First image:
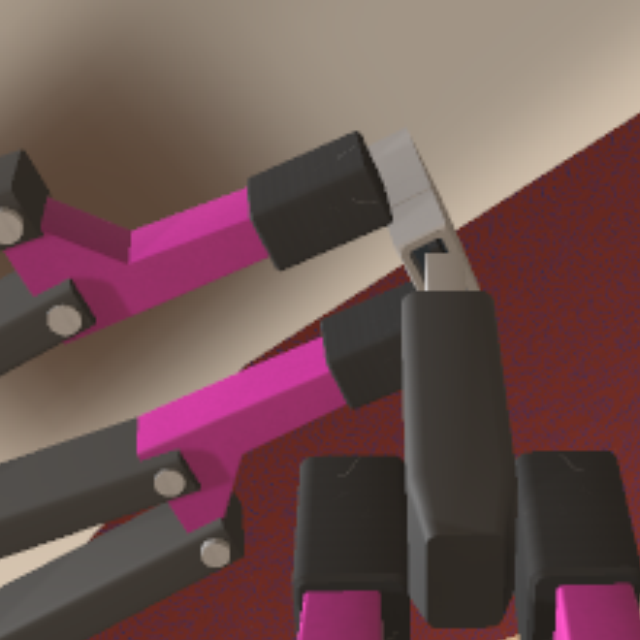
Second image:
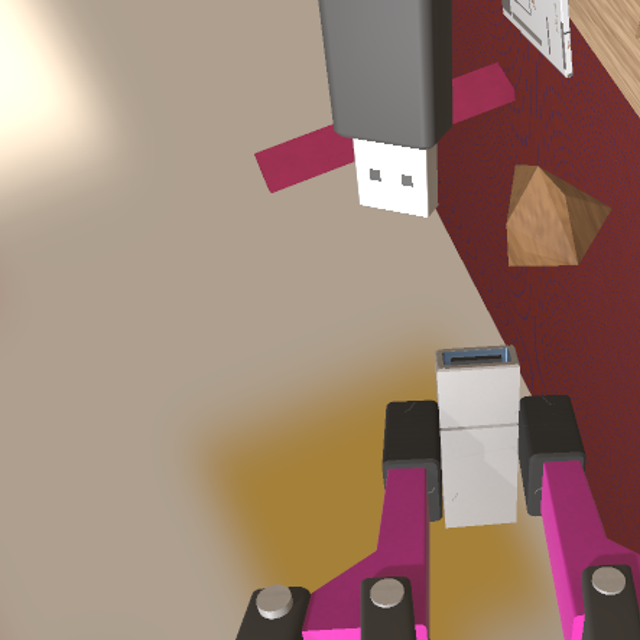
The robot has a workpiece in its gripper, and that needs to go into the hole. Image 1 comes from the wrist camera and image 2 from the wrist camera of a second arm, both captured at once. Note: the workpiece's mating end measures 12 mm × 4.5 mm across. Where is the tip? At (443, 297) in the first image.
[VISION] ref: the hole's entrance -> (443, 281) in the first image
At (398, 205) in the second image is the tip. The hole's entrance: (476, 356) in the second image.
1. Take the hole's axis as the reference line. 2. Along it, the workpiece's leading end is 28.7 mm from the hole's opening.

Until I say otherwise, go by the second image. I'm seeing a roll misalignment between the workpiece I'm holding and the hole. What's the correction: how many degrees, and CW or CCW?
24.3° CCW
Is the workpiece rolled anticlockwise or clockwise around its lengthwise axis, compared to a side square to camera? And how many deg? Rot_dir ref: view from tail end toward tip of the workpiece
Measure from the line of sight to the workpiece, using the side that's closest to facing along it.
Clockwise, 24.7°
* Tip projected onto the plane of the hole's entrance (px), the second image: (411, 359)
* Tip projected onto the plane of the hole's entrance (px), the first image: (410, 206)
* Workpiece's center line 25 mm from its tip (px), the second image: (388, 35)
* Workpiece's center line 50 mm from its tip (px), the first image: (464, 571)
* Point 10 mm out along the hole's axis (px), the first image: (455, 313)
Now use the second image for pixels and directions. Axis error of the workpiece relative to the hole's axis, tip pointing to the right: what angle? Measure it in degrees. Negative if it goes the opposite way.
-1.3
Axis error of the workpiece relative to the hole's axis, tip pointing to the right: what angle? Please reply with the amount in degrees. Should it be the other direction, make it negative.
-1.3
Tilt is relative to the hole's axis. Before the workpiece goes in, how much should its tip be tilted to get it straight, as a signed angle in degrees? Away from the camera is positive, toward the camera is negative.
-7.9°
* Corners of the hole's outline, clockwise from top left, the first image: (407, 252), (441, 236), (478, 310), (445, 325)
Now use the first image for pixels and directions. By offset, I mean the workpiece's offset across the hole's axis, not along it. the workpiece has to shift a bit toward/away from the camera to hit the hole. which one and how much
away, 12.1 mm
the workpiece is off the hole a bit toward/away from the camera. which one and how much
toward, 12.1 mm
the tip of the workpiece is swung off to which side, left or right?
right
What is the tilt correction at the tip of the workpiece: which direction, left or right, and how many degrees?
Left, 7.8°
